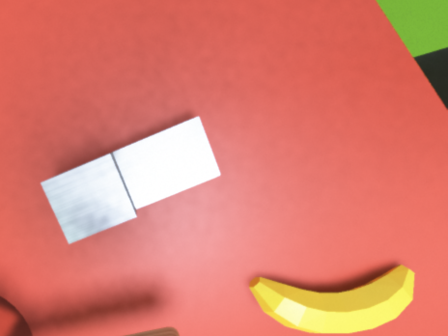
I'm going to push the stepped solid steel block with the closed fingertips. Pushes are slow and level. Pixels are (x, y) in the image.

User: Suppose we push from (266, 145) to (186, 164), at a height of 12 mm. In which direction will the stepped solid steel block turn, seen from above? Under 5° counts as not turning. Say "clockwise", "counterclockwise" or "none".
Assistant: none
